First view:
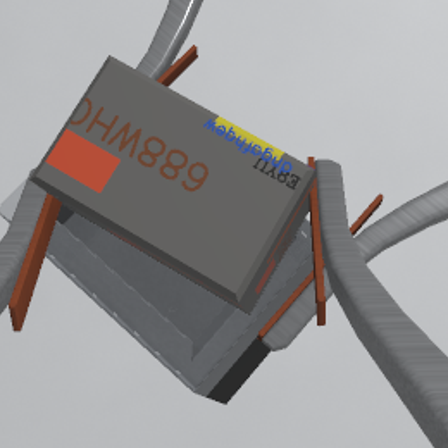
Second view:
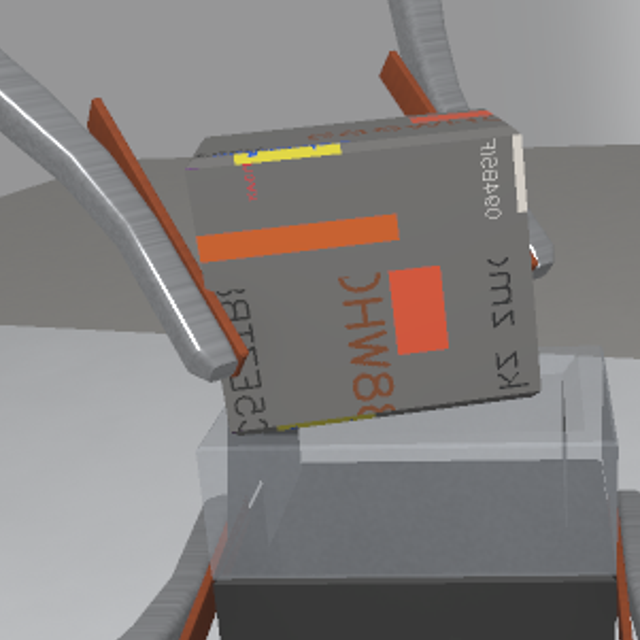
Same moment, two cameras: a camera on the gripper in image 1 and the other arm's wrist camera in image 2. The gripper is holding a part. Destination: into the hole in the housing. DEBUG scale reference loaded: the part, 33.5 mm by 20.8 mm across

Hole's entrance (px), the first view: (158, 222)
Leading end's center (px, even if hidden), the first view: (194, 208)
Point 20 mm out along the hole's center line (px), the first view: (135, 193)
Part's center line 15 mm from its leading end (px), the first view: (183, 192)
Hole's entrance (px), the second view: (419, 391)
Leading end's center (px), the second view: (382, 389)
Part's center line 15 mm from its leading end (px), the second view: (366, 261)
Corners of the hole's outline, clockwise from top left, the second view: (292, 362), (562, 358), (566, 424), (256, 428)
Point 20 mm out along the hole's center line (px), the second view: (410, 227)
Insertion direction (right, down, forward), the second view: [0.02, 0.93, 0.38]
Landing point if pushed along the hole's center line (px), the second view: (384, 408)
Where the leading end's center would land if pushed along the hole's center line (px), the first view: (195, 211)
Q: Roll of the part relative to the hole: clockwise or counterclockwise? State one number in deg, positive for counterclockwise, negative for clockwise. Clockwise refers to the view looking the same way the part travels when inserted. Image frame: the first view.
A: 10.6
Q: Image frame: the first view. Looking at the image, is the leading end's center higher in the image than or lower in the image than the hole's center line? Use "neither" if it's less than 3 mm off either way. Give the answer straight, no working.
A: neither
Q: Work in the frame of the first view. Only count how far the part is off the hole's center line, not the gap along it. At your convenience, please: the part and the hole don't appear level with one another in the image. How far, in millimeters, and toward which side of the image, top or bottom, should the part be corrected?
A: Toward the bottom, 2 mm
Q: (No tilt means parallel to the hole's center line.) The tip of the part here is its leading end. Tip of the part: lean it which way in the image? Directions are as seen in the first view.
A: Right
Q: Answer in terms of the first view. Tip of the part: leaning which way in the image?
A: Left
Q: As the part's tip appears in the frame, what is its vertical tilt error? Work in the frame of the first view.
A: Tip tilted up
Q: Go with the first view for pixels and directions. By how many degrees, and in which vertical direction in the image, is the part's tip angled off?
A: 3.7° up
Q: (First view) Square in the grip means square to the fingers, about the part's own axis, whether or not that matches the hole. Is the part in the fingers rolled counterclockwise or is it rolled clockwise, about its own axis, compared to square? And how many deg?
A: 31.1° clockwise
